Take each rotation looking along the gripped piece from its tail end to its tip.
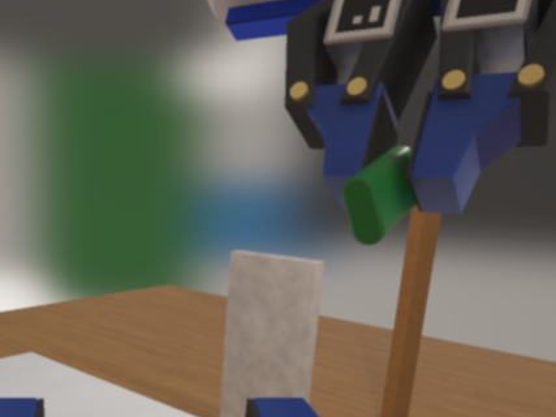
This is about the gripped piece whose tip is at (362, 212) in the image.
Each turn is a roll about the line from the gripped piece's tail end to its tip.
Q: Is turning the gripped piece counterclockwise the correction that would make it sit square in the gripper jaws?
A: Yes

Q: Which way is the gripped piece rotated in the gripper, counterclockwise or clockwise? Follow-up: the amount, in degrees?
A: Clockwise, 18°
